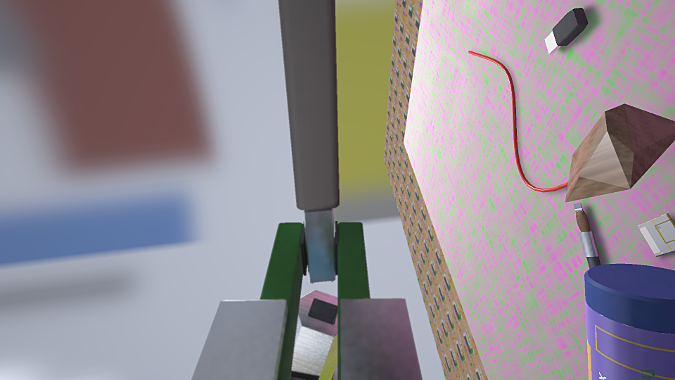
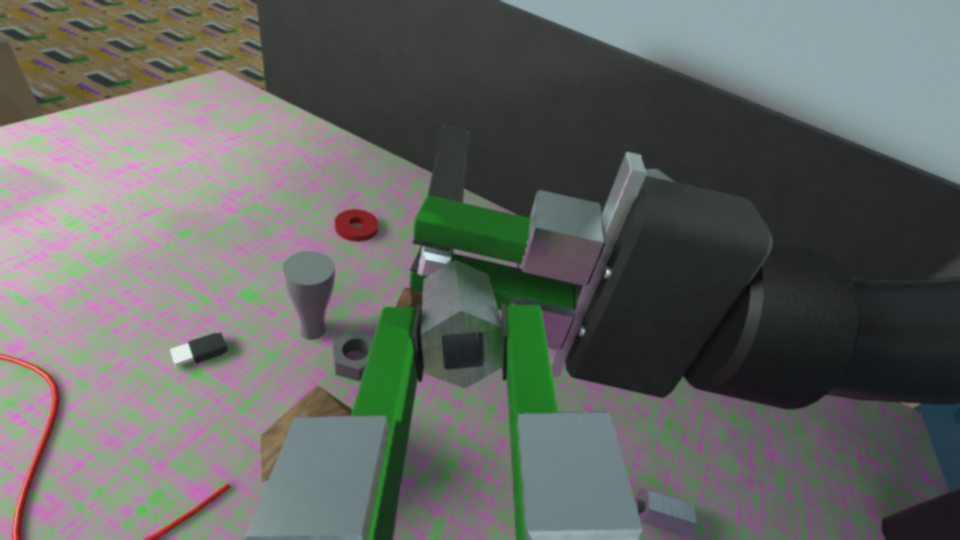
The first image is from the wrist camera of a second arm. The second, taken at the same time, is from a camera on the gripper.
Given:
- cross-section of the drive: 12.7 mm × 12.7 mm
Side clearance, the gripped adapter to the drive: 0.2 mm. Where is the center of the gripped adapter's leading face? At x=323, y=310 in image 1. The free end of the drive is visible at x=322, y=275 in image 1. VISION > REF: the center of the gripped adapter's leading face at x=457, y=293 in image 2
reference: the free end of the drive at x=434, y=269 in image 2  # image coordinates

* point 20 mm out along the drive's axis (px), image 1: x=323, y=306
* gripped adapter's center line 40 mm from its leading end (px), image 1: x=304, y=370
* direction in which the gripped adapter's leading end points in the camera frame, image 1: [0.28, -0.90, -0.33]
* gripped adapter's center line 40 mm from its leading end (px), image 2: x=463, y=348
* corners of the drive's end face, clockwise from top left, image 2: x=423, y=257, x=448, y=262, x=443, y=280, x=419, y=275
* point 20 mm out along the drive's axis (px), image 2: x=429, y=302
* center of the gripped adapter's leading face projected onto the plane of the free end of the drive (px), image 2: x=458, y=273
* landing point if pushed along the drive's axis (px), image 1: x=322, y=291
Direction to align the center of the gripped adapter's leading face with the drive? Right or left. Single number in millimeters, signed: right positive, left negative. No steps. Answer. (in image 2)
-10
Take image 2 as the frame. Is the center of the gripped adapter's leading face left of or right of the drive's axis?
right
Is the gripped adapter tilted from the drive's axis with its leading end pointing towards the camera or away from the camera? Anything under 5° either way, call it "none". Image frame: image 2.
away
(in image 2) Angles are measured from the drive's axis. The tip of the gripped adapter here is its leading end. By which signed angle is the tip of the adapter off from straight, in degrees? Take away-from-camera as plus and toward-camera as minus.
+17°
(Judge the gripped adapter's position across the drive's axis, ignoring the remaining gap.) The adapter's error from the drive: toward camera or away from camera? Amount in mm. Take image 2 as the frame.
Away from camera, 1 mm.
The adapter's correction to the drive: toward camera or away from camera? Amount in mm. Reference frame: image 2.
Toward camera, 1 mm.
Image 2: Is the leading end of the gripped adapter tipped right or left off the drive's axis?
left
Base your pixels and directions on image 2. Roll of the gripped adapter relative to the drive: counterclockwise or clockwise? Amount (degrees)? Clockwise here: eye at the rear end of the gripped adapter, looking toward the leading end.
counterclockwise, 16°
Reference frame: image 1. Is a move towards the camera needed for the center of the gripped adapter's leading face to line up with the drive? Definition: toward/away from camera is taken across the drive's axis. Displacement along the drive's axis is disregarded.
no
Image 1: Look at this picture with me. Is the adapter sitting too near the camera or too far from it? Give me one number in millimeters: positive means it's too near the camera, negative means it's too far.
+11 mm
